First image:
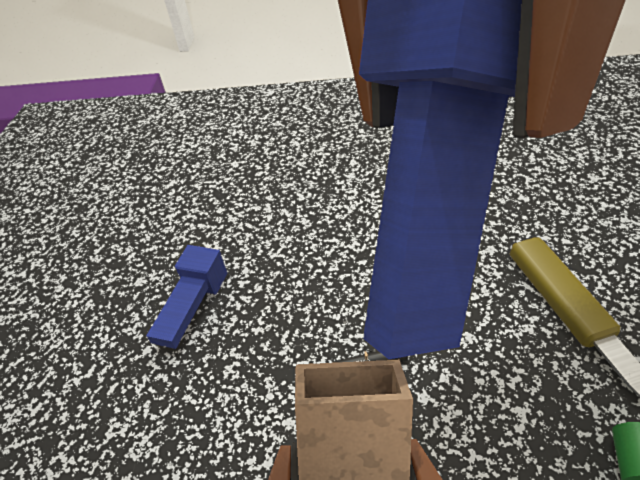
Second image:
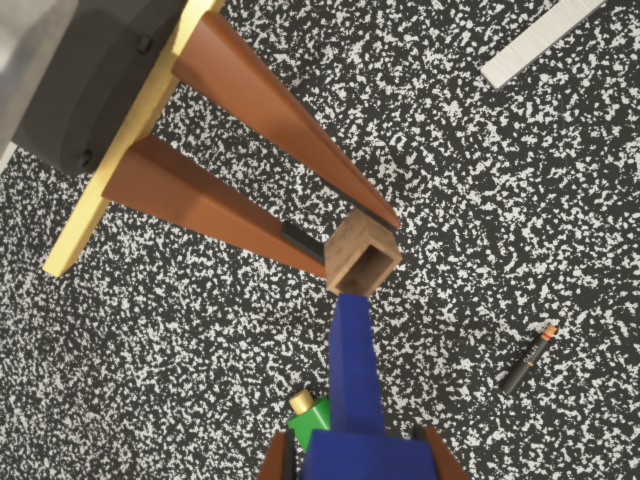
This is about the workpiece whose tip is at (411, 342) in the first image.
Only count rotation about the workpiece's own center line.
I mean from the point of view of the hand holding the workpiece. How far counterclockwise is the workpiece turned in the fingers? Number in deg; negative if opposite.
-12
